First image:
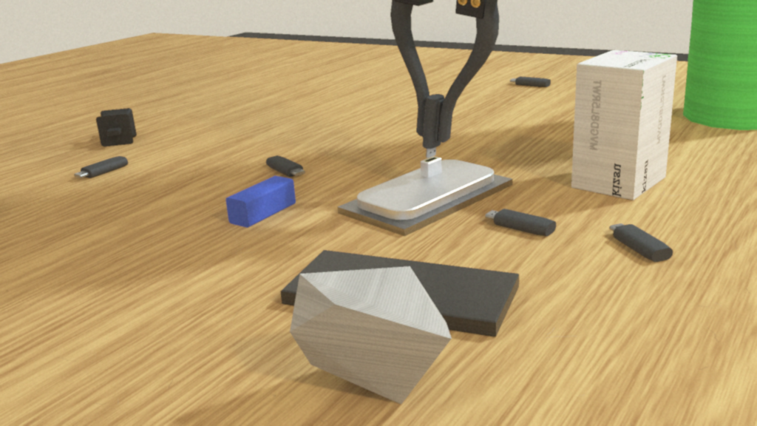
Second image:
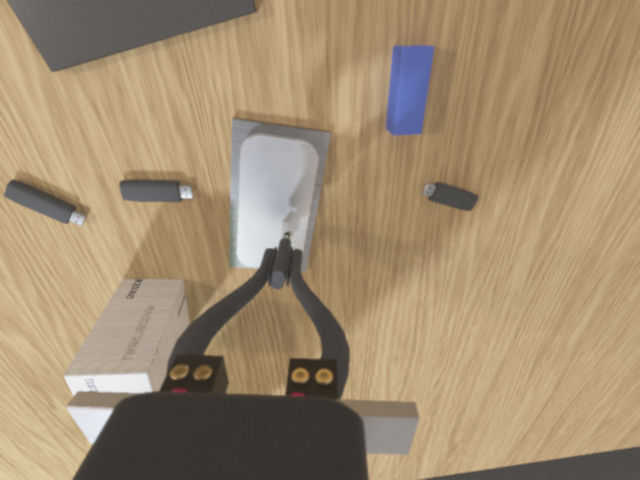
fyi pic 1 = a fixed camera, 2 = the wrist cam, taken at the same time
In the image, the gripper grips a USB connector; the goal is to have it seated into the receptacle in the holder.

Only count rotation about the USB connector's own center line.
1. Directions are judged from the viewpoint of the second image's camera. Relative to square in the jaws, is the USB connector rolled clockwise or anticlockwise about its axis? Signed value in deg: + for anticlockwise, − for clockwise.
-8
